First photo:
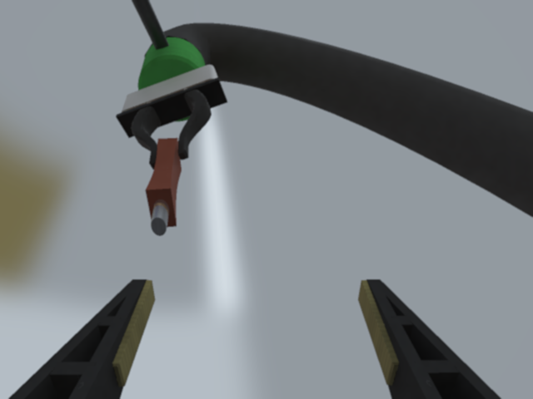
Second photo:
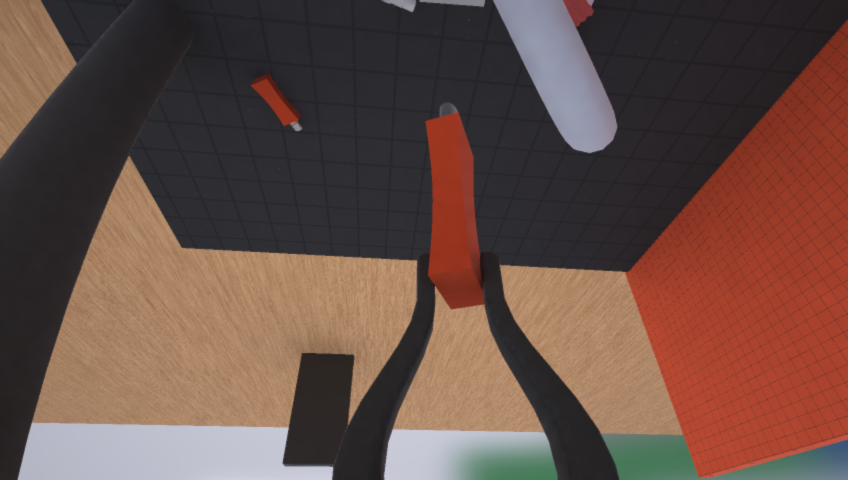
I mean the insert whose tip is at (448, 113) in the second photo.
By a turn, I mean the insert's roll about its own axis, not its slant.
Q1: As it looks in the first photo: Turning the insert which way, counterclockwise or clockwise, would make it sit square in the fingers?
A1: counterclockwise
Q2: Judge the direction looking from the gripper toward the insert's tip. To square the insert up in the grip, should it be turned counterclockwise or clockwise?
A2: clockwise
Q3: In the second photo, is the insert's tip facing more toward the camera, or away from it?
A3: away
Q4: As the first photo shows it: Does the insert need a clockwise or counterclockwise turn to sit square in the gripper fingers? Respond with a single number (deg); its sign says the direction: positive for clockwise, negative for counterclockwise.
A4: -18.1
